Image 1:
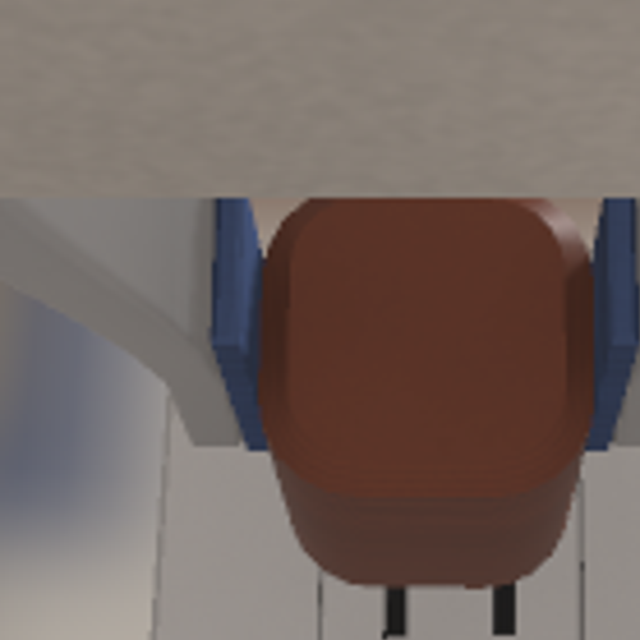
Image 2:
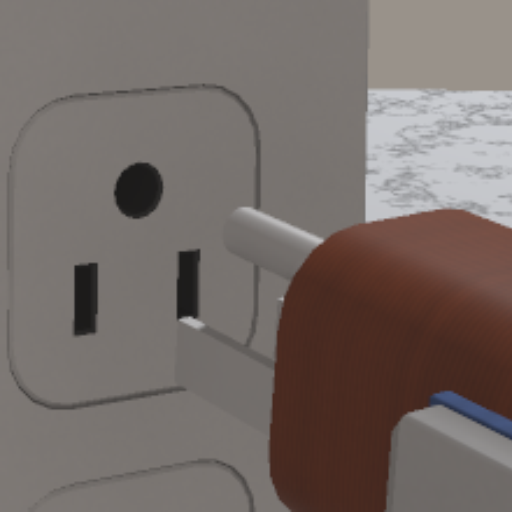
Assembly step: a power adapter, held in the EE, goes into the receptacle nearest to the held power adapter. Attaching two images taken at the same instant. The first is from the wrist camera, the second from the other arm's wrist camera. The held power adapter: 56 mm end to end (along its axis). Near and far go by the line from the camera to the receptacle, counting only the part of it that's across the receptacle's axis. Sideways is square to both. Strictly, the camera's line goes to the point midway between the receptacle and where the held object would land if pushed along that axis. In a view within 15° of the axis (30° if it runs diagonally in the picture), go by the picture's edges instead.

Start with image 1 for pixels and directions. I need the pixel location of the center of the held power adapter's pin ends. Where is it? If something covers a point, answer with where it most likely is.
(430, 509)
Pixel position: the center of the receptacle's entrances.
(450, 563)
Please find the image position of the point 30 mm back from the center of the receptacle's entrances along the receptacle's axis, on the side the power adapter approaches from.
(416, 470)
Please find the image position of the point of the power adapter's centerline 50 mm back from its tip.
(427, 352)
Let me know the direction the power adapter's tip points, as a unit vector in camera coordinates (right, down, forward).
[0.00, 0.27, 0.96]
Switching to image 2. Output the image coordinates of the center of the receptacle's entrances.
(138, 244)
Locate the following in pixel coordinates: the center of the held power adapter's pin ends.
(233, 286)
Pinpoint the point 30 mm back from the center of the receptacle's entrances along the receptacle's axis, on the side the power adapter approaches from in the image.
(302, 317)
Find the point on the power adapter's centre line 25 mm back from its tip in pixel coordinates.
(418, 377)
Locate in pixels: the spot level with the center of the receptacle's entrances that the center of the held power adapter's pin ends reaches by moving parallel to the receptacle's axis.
(138, 244)
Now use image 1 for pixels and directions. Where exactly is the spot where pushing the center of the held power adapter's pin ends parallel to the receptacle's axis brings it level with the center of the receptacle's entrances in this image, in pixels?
(450, 563)
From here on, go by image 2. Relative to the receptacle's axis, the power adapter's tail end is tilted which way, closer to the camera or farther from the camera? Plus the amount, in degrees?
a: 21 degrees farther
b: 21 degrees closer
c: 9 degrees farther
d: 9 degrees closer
c
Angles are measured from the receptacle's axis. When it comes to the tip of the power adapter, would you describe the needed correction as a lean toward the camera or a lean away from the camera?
Away
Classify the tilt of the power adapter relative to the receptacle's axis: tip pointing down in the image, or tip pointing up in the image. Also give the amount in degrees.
Up, 2 degrees
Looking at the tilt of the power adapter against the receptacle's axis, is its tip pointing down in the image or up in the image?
Up
